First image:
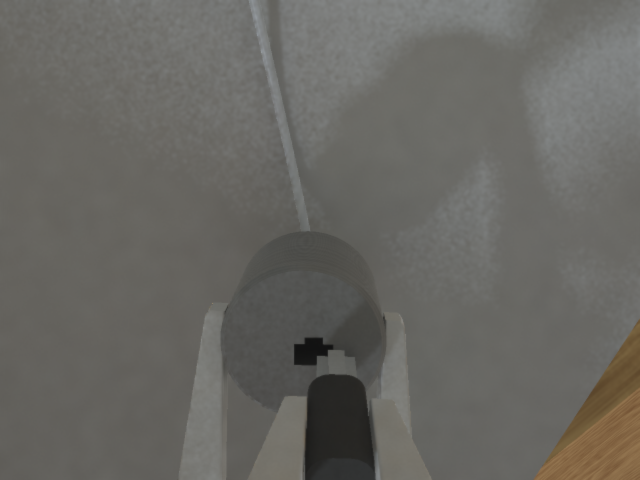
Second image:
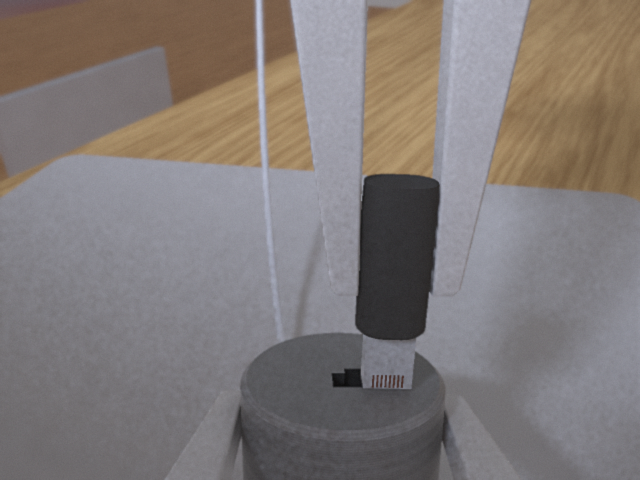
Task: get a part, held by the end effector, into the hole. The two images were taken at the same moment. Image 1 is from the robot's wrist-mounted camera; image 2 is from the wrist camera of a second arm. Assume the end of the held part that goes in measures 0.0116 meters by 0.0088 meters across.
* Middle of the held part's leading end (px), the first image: [335, 365]
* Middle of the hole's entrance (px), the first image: [313, 354]
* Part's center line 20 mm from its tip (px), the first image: [337, 403]
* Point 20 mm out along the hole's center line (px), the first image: [311, 387]
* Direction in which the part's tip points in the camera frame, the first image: [0.00, -0.32, 0.95]
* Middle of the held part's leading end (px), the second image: [385, 381]
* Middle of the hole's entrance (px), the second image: [356, 379]
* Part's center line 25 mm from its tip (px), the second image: [392, 288]
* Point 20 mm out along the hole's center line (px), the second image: [359, 305]
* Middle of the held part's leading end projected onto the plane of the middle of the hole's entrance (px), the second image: [385, 385]
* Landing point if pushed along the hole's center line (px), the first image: [335, 363]
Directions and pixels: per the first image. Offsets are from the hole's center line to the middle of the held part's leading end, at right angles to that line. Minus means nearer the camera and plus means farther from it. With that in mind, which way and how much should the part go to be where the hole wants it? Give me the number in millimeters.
-2.8 mm
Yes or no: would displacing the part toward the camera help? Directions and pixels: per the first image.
Yes
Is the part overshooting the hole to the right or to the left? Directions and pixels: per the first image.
right
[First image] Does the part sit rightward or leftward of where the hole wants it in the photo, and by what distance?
Rightward, 6.8 mm
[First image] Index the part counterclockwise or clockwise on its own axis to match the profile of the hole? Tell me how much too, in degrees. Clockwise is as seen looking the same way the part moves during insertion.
1 degree counterclockwise
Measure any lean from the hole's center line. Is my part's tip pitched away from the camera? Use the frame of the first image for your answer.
No.
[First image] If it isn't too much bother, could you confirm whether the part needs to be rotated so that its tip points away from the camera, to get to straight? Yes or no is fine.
Yes
